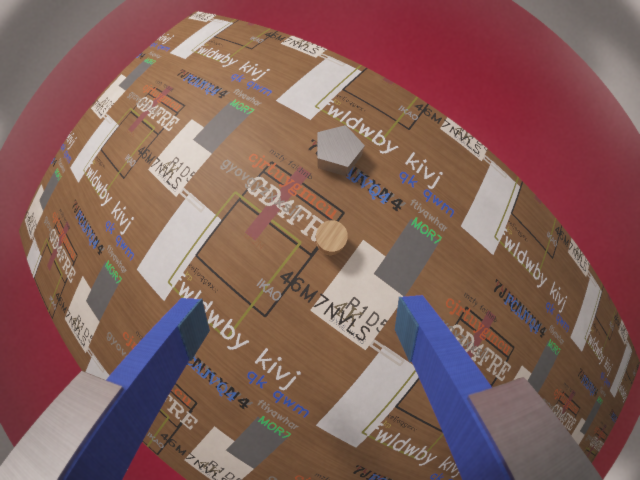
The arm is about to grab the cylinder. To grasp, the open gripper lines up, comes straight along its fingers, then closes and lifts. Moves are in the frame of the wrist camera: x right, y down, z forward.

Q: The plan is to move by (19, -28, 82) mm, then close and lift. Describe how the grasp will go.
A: The fingers miss it, and close on air.

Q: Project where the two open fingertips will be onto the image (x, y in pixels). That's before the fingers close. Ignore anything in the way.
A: (274, 249) and (389, 246)
